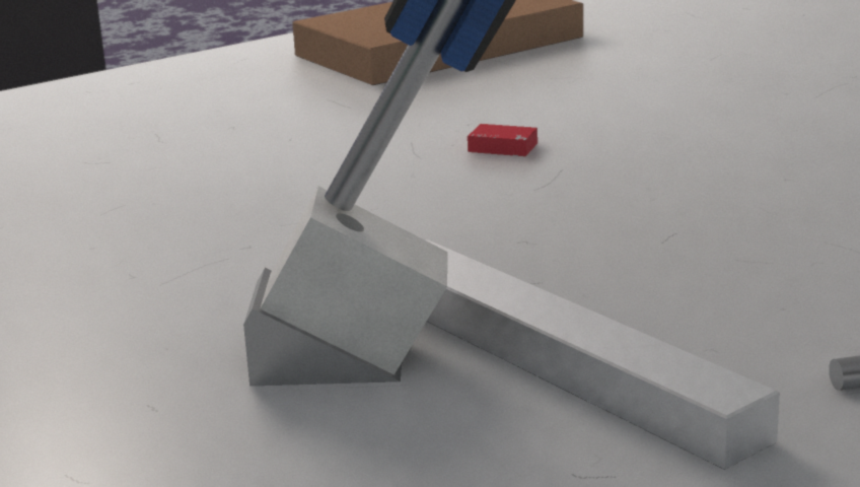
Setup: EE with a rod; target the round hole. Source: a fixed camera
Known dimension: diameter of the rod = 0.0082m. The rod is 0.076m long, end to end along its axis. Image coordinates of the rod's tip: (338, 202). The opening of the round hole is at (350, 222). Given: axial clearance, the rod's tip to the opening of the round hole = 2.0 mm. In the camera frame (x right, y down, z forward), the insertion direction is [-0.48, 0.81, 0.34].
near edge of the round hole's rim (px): (347, 227)
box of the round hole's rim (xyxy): [335, 213, 364, 231]
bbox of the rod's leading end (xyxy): [324, 193, 351, 211]
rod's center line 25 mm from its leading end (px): (381, 124)
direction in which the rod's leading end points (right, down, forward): [-0.48, 0.80, 0.35]
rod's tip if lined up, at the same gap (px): (353, 216)
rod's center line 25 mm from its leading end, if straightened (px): (381, 123)
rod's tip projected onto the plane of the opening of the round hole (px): (334, 208)
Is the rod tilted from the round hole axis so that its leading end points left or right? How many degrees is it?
0°
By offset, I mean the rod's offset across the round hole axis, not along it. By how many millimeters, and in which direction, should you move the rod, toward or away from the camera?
4 mm toward the camera
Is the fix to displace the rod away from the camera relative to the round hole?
No
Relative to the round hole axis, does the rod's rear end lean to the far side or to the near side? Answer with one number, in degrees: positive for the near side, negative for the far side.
1
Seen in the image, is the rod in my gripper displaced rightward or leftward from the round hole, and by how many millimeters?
Leftward, 5 mm
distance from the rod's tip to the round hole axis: 7 mm
